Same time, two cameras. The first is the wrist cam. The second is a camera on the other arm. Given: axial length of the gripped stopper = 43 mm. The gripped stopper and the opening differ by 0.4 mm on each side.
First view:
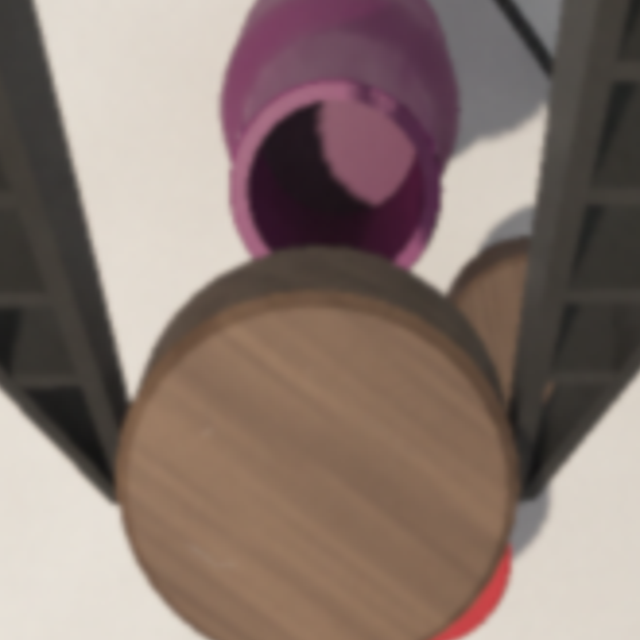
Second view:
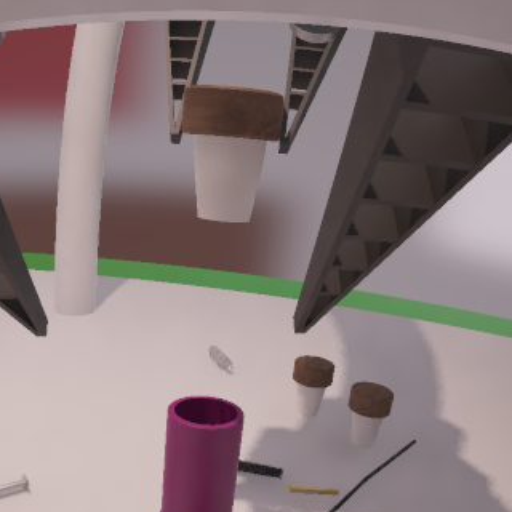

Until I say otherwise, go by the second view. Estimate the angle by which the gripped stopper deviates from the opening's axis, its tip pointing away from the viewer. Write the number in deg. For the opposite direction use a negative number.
0

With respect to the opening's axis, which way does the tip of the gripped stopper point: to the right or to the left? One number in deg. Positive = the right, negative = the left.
0

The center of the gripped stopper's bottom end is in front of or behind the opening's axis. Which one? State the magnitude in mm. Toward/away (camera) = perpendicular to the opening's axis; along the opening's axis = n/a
0.1 mm behind

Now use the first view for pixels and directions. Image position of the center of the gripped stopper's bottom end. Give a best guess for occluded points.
x=327, y=343

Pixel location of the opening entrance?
x=335, y=193

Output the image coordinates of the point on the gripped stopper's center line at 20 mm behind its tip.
x=323, y=406

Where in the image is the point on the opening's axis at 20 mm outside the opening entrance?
x=333, y=228

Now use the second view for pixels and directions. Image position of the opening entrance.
x=206, y=410

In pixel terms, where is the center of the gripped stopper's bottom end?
x=223, y=218

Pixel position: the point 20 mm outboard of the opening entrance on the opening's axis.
x=210, y=359

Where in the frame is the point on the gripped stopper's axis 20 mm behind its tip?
x=228, y=158

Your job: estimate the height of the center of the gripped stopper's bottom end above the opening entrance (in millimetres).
69.6

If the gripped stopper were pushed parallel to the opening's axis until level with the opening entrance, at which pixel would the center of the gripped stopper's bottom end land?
x=205, y=410

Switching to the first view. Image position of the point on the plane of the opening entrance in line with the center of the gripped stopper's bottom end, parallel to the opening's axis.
x=335, y=192
